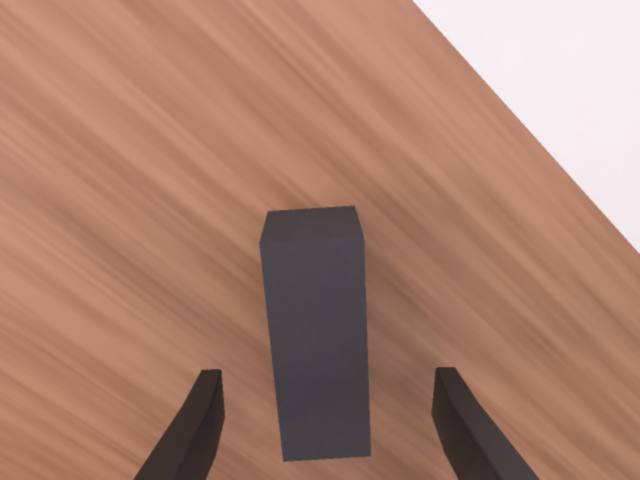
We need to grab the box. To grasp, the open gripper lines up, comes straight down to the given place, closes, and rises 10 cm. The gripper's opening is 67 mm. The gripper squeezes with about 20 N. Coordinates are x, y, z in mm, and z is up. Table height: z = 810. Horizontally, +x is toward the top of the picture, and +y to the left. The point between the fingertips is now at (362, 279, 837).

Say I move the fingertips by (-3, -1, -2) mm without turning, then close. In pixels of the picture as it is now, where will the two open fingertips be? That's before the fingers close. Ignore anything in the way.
(228, 396) and (434, 394)

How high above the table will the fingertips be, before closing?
25 mm

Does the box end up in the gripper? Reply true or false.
true

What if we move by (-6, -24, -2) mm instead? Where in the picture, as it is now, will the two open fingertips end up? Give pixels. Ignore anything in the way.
(300, 406) and (504, 404)
